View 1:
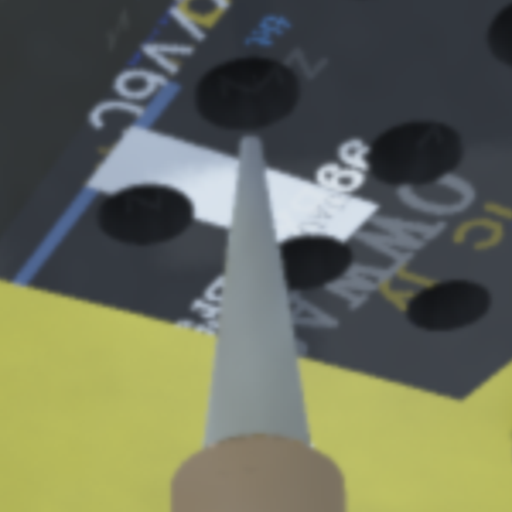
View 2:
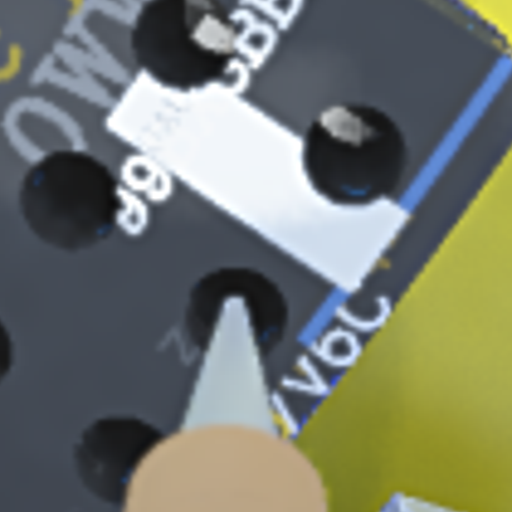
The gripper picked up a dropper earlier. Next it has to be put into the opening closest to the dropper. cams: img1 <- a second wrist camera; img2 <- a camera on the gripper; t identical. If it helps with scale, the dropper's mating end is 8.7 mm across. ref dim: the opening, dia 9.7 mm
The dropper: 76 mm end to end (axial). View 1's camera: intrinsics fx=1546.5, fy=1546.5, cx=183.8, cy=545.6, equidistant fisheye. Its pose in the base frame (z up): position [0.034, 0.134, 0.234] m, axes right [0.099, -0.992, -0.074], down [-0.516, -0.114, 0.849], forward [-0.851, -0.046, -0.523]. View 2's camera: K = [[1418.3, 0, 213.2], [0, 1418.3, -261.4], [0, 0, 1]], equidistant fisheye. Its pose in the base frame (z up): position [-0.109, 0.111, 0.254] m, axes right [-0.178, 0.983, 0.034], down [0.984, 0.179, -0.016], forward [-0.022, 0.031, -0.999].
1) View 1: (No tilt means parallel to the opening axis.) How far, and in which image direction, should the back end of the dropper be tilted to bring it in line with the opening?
5° to the right

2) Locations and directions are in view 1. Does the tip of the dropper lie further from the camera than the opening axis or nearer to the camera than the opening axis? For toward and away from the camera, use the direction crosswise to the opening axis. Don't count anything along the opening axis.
further

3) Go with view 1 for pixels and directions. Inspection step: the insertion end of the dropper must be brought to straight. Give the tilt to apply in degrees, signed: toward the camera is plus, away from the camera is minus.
6°
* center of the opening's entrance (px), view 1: (247, 94)
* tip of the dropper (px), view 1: (250, 143)
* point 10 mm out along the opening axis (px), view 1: (259, 178)
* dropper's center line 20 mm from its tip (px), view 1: (254, 312)
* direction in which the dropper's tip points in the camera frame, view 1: [0.01, -0.85, 0.53]
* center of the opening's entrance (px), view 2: (235, 316)
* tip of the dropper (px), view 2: (234, 305)
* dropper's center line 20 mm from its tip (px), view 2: (230, 399)
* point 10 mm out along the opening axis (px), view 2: (224, 348)
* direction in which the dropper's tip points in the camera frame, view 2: [0.03, 0.02, 1.00]
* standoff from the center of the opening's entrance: 4 mm
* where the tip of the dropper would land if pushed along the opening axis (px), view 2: (238, 294)
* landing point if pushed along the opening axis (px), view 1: (246, 111)
